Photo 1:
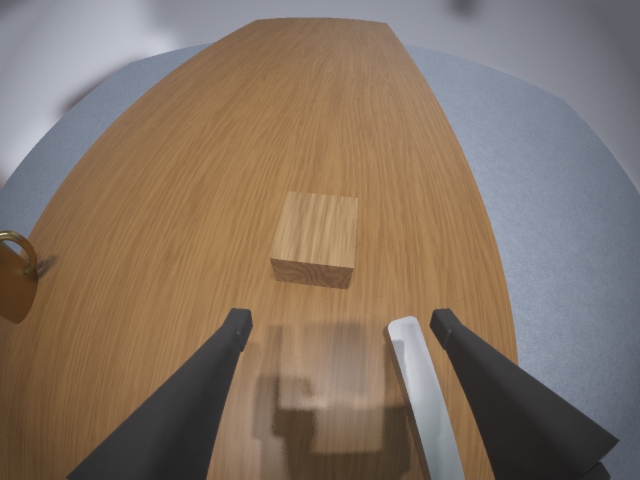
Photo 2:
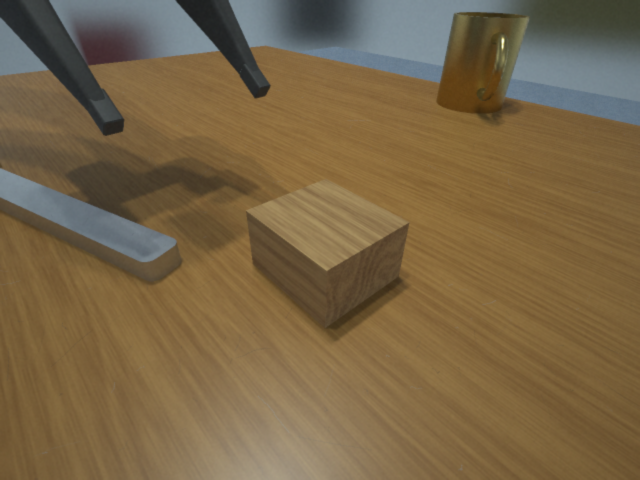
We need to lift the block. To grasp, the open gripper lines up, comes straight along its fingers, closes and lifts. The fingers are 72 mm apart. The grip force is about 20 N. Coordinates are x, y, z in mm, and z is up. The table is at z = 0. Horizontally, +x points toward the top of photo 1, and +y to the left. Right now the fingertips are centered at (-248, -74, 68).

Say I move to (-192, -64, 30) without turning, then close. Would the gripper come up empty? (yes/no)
no

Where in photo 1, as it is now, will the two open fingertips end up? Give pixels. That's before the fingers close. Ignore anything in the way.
(261, 249) and (377, 250)

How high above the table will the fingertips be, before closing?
30 mm

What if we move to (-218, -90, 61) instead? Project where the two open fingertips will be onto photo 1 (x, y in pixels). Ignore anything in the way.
(297, 262) and (444, 262)

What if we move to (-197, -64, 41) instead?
(256, 246) and (381, 248)
